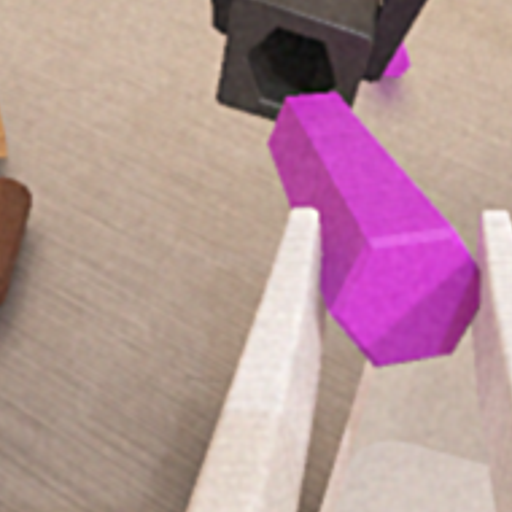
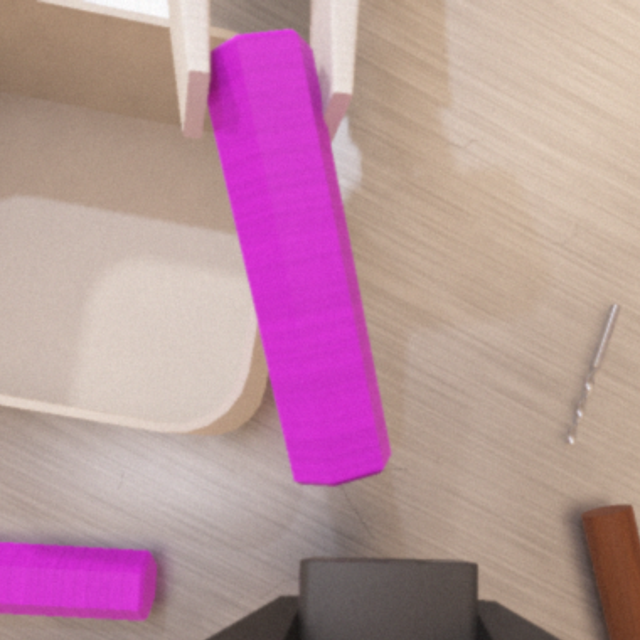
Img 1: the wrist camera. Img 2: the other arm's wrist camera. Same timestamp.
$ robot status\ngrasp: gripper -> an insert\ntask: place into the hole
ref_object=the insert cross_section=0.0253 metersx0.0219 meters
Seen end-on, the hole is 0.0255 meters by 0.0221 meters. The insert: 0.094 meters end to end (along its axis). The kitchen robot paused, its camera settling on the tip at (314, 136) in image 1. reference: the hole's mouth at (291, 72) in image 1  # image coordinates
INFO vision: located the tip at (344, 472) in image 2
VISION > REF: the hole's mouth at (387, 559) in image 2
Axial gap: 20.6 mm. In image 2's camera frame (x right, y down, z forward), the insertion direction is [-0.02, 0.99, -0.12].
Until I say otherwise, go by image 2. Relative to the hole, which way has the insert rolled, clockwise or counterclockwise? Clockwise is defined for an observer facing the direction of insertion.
counterclockwise

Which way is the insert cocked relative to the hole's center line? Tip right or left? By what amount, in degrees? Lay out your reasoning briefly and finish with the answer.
Tip at (344, 472)
50 mm back along its center line: (300, 262)
If it were straight, that would be at (349, 273)
The difference has a component of 44.2 px left
At about 4.2 px/mm, that's 44.2 / 4.2 = 10.5 mm
Its rear end leans asin(10.5 / 50) = 12° that way, so its tip points right
Final answer: 12° right

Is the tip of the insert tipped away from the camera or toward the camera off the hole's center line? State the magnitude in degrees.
21° away

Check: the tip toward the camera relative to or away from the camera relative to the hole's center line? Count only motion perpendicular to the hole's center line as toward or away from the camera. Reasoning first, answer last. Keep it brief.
Image 2: tip at (344, 472), hole at (387, 559)
Image 1: tip at (314, 136), hole at (291, 72)
Let g be the gap along the axis, d the offset away from image 2's camera, and s the offset to the right in image 2
s ≈ -10.5 mm
In image 2 it looks 20.6 mm out along the axis: 1.0 g + 0.02 d = 20.6
In image 1 it looks 12.8 mm out along the axis: 0.48 g + 0.87 d + 0.08 s = 12.8
Solving: g = 20.5 mm, d = 4.4 mm
Final answer: away
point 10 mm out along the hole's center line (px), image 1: (285, 90)
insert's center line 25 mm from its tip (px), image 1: (331, 164)
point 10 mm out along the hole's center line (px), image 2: (388, 516)
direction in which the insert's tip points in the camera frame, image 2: [0.20, 0.95, 0.23]
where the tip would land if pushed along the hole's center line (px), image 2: (343, 558)
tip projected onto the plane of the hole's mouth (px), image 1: (324, 97)
